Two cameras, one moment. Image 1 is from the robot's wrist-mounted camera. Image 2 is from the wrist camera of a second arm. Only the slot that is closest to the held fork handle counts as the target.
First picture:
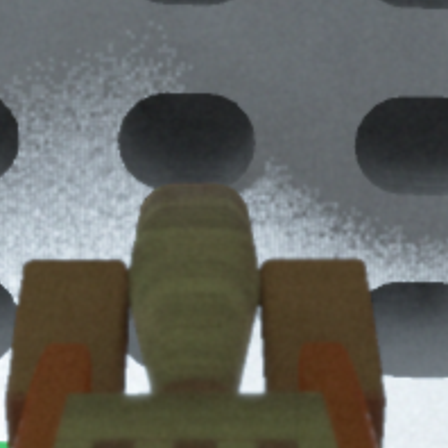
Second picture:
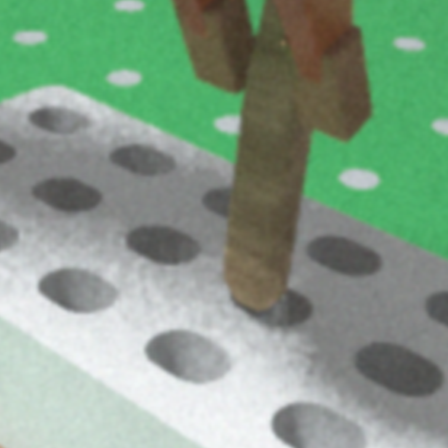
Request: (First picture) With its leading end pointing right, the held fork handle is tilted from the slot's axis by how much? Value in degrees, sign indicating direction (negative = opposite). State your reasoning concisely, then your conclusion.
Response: Leading end at (193, 212)
50 mm back along its center line: (194, 319)
If it were straight, that would be at (179, 362)
The difference has a component of 15.1 px right
At about 11.23 px/mm, that's 15.1 / 11.23 = 1.3 mm
Its rear end leans asin(1.3 / 50) = 1° that way, so its leading end points left
So: -1
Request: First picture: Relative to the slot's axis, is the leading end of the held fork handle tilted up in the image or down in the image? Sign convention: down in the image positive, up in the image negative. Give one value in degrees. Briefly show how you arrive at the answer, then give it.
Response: Leading end at (193, 212)
50 mm back along its center line: (194, 319)
If it were straight, that would be at (179, 362)
The difference has a component of 42.9 px up in the image
At about 11.03 px/mm, that's 42.9 / 11.03 = 3.9 mm
Its rear end leans asin(3.9 / 50) = 4° that way, so its leading end points down in the image
So: 4
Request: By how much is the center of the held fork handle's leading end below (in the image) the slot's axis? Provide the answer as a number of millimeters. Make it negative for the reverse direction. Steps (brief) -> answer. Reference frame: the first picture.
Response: Leading end at (193, 212), slot at (186, 141)
Gap along the axis ≈ 5.0 mm
Pushed straight in, it lands at (194, 201)
Its miss has a component of 59.9 px down in the image
Scale that way ≈ 7.92 px/mm
Offset = 59.9 / 7.92 = 7.6 mm
So: 7.6
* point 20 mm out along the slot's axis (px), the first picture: (181, 181)
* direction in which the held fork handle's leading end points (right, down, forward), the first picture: [0.00, 0.00, 1.00]
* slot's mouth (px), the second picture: (271, 302)
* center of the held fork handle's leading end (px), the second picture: (251, 299)
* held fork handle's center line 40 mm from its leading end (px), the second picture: (280, 94)
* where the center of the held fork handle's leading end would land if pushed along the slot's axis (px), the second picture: (250, 321)
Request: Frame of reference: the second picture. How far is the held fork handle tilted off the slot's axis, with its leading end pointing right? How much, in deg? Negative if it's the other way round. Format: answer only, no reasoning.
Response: -4
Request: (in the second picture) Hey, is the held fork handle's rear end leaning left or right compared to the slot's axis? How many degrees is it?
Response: right, 4 degrees
